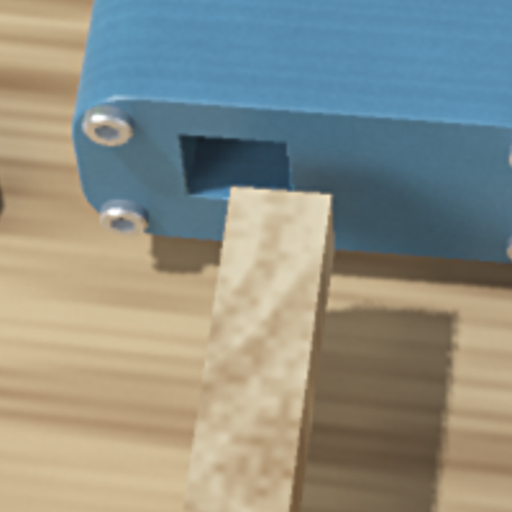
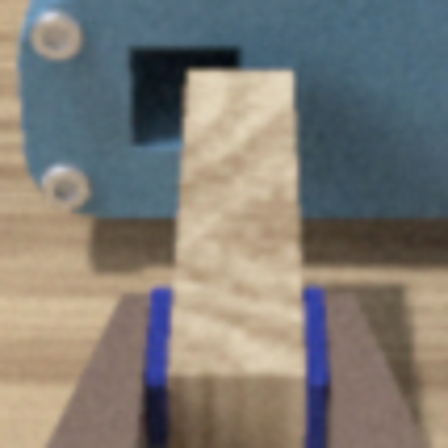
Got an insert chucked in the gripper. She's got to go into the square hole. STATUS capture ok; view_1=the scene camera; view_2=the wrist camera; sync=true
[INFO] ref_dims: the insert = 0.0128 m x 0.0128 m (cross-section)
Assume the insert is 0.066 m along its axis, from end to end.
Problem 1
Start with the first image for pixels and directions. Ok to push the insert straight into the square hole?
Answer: No. Move the insert 6.9 mm to the left and 1.9 mm further from the camera. Then slide it straight in.
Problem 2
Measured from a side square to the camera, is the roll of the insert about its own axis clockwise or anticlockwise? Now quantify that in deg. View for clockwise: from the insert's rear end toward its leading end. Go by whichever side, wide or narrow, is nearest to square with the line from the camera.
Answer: 7 deg anticlockwise
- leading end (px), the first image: (283, 218)
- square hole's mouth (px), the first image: (236, 169)
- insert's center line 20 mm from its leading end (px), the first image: (264, 351)
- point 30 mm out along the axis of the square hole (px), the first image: (207, 367)
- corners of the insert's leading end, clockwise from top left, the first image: (231, 187), (331, 194), (334, 249), (237, 241)
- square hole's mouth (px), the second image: (185, 98)
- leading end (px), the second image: (240, 118)
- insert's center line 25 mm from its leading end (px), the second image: (239, 216)
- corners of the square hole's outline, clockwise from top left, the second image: (129, 48), (239, 48), (240, 146), (133, 146)
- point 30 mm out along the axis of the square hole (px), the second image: (177, 212)
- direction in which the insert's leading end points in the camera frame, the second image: [0.00, -0.53, 0.85]
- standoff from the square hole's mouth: 7.5 mm
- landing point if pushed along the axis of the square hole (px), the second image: (240, 91)
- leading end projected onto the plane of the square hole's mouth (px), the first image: (290, 170)
